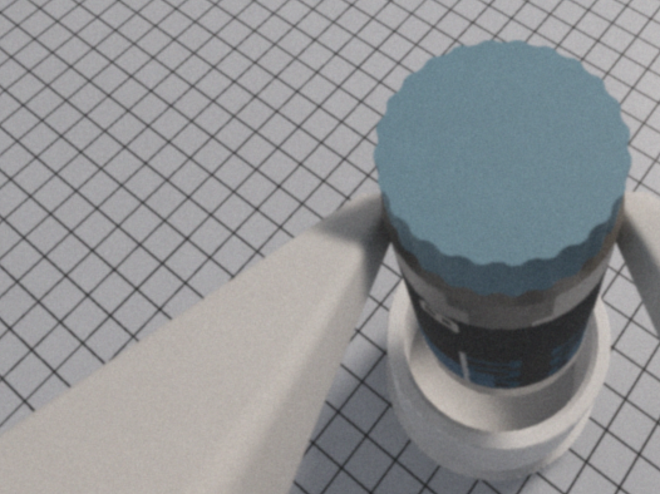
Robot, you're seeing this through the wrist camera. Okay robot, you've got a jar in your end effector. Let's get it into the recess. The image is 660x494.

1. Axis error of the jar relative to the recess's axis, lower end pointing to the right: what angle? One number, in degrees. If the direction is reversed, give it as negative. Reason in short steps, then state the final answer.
Lower end at [502, 312]
50 mm back along its center line: [501, 221]
If it were straight, that would be at [521, 216]
The difference has a component of 18.8 px to the left
At about 6.19 px/mm, that's 18.8 / 6.19 = 3.0 mm
Its back end leans asin(3.0 / 50) = 3° that way, so its lower end points to the right
So: 3
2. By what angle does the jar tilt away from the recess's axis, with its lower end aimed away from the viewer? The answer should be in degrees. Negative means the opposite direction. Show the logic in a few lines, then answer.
If it were straight, the jar would be seen about 18° from end-on
It's seen about 17° from end-on
Its back end leans 18 - 17 = 1° toward the viewer, so its lower end points away from the viewer
So: 1
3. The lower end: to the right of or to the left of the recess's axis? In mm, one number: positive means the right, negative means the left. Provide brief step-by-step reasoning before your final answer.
Lower end at [502, 312], recess at [497, 330]
Gap along the axis ≈ 18.9 mm
Pushed straight in, it lands at [498, 337]
Its miss has a component of 1.3 px to the right
Scale that way ≈ 4.23 px/mm
Offset = 1.3 / 4.23 = 0.3 mm
So: 0.3
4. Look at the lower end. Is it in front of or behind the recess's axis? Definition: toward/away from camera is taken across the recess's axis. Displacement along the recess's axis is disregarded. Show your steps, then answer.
Lower end at [502, 312], recess at [497, 330]
Gap along the axis ≈ 18.9 mm
Pushed straight in, it lands at [498, 337]
Its miss has a component of 6.3 px toward the viewer
Scale that way ≈ 4.13 px/mm
Offset = 6.3 / 4.13 = 1.5 mm
So: in front
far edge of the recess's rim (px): [514, 244]
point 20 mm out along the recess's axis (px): [503, 303]
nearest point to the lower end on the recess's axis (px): [502, 305]
